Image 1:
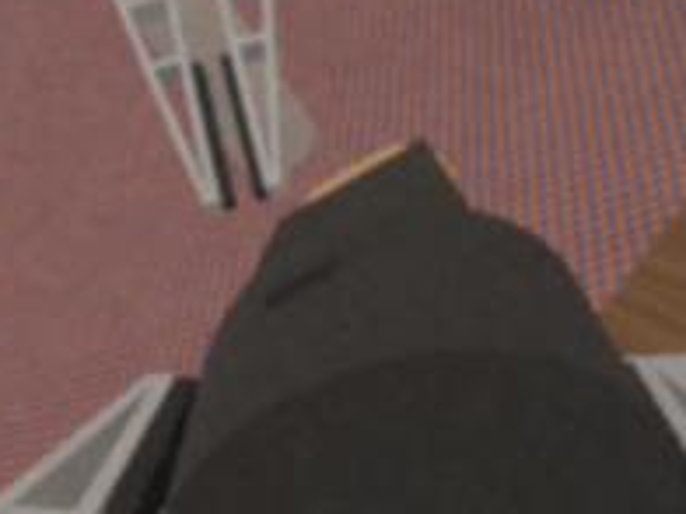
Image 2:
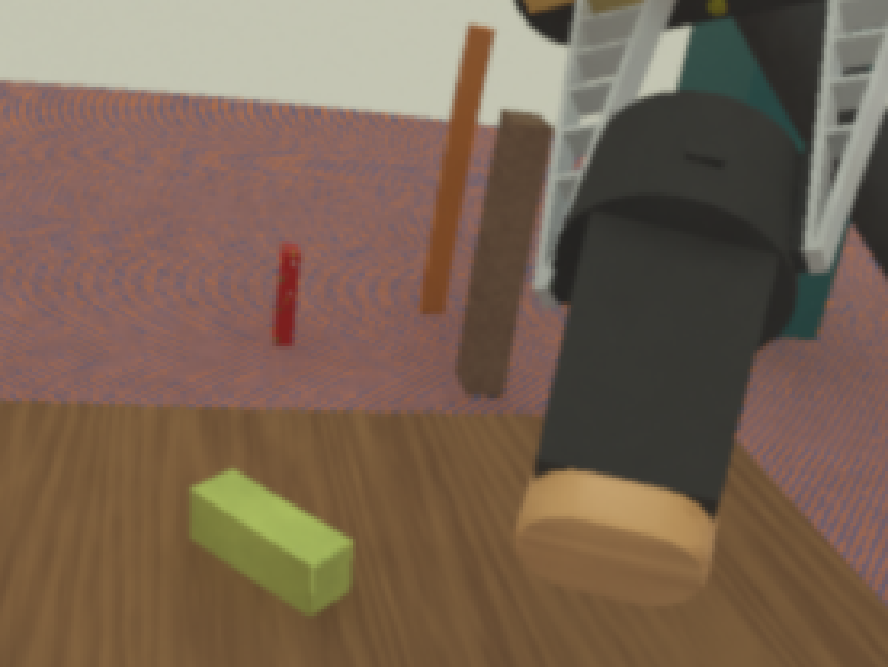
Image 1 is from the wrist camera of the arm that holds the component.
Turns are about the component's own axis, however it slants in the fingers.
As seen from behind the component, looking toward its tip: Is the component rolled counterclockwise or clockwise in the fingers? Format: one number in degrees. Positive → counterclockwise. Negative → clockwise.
+29
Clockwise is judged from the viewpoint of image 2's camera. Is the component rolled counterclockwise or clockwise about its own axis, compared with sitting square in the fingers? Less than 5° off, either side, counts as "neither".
Clockwise
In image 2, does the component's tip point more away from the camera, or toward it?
Toward
